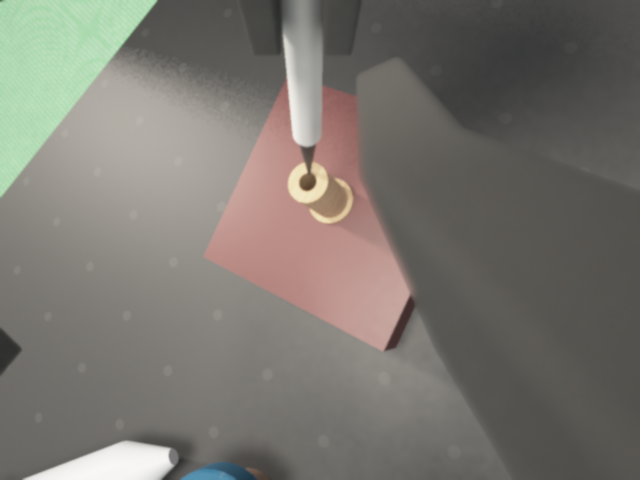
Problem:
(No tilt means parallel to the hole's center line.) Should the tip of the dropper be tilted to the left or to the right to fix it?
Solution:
The tip should be tilted to the right.
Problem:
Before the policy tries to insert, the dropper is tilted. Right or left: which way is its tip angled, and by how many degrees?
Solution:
Left, 19 degrees
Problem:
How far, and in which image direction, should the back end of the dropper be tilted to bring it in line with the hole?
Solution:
19° to the left
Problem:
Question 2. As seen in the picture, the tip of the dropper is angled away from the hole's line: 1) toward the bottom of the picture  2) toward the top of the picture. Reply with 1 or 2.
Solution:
1
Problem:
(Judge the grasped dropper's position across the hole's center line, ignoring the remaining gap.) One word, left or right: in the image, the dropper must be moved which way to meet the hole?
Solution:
left
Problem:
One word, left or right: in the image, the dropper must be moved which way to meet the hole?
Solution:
left
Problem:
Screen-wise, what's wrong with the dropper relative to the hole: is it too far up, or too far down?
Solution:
It's too far up on the screen.
